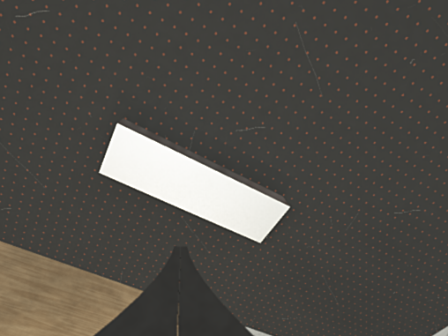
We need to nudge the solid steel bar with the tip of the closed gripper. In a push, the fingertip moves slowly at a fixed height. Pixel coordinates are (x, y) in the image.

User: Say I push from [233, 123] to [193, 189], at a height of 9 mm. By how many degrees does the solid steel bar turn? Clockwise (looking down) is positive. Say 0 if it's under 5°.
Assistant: 0
